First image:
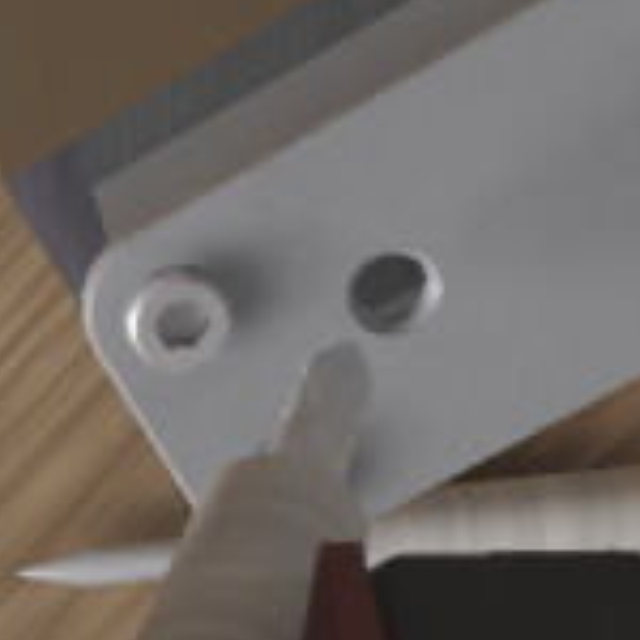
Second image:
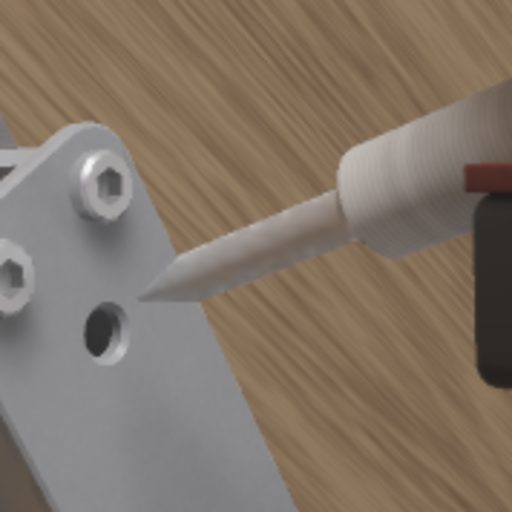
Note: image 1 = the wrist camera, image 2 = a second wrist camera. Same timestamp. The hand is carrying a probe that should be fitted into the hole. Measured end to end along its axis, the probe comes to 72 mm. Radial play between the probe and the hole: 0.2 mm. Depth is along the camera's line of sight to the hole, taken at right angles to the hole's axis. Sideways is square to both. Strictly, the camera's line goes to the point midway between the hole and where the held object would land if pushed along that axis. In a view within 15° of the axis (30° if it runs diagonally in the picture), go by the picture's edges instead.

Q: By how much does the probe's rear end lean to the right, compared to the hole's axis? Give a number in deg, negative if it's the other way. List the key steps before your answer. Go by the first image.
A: Tip at (351, 343)
30 mm back along its center line: (264, 574)
If it were straight, that would be at (471, 597)
The difference has a component of 173.7 px to the left
At about 21.15 px/mm, that's 173.7 / 21.15 = 8.2 mm
Its rear end leans asin(8.2 / 30) = 16° that way, so its tip points to the right
So: -16

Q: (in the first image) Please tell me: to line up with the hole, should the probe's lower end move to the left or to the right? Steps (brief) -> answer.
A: Tip at (351, 343), hole at (394, 292)
Gap along the axis ≈ 5.1 mm
Pushed straight in, it lands at (335, 309)
Its miss has a component of 59.8 px to the left
Scale that way ≈ 17.19 px/mm
Offset = 59.8 / 17.19 = 3.5 mm
So: Right

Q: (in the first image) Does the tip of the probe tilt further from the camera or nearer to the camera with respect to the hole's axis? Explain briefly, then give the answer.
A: Tip at (351, 343)
30 mm back along its center line: (264, 574)
If it were straight, that would be at (471, 597)
The difference has a component of 91.8 px nearer to the camera
At about 17.76 px/mm, that's 91.8 / 17.76 = 5.2 mm
Its rear end leans asin(5.2 / 30) = 10° that way, so its tip points further from the camera
So: Further

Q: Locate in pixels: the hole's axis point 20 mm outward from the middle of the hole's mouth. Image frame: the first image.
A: (471, 439)

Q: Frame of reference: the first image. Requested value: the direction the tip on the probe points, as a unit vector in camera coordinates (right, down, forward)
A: [0.31, -0.47, 0.83]

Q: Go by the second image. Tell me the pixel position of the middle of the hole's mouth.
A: (107, 333)

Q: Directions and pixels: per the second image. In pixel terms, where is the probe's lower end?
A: (139, 298)

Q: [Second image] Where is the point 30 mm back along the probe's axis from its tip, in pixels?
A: (431, 180)

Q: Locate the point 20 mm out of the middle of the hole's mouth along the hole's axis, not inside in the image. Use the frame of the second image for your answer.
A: (289, 350)

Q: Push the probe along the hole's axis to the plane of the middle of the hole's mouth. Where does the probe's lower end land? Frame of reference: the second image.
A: (97, 295)
